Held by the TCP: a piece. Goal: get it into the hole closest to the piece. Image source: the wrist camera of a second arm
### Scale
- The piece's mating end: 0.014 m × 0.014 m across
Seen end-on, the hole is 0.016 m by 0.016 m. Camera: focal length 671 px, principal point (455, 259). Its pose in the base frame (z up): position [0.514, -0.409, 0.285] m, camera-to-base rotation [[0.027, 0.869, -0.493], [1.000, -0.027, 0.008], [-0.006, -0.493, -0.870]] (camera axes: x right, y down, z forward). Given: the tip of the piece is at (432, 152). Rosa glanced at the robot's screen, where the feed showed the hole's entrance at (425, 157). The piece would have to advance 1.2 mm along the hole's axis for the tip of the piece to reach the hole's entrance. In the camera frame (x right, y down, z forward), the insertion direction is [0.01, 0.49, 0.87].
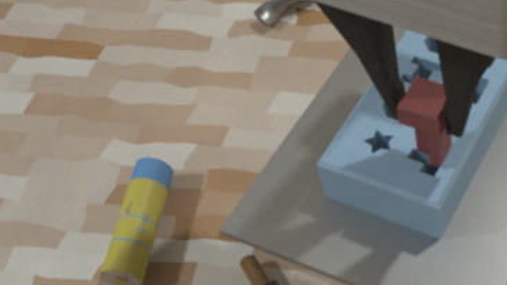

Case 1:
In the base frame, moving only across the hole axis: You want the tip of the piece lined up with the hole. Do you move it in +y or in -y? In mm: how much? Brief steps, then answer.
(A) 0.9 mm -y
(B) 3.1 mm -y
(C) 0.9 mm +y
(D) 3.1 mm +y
Move right ≈ -3.2 mm, along [-0.04, 1.00, 0.00]
Move away from the camera ≈ -1.8 mm, along [-1.00, -0.04, 0.00]
y: -3.2 × 1.0 + -1.8 × -0.04 = -3.1 mm
Answer: B
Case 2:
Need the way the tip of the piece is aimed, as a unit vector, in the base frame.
[0.01, 0.02, -1.00]
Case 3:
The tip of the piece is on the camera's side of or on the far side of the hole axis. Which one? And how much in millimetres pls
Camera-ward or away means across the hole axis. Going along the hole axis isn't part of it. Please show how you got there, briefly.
Tip at (432, 152), hole at (425, 157)
Gap along the axis ≈ 1.2 mm
Pushed straight in, it lands at (432, 154)
Its miss has a component of 3.0 px away from the camera
Scale that way ≈ 1.67 px/mm
Offset = 3.0 / 1.67 = 1.8 mm
Answer: 1.8 mm to the far side
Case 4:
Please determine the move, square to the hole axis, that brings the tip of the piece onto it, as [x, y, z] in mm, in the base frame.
[1.9, -3.2, 0.0]
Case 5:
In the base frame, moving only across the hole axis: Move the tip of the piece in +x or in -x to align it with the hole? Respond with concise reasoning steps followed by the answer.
Move right ≈ -3.2 mm, along [-0.04, 1.00, 0.00]
Move away from the camera ≈ -1.8 mm, along [-1.00, -0.04, 0.00]
x: -3.2 × -0.04 + -1.8 × -1.0 = 1.9 mm
Answer: +x
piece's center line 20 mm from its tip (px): (429, 124)
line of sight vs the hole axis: 38 deg
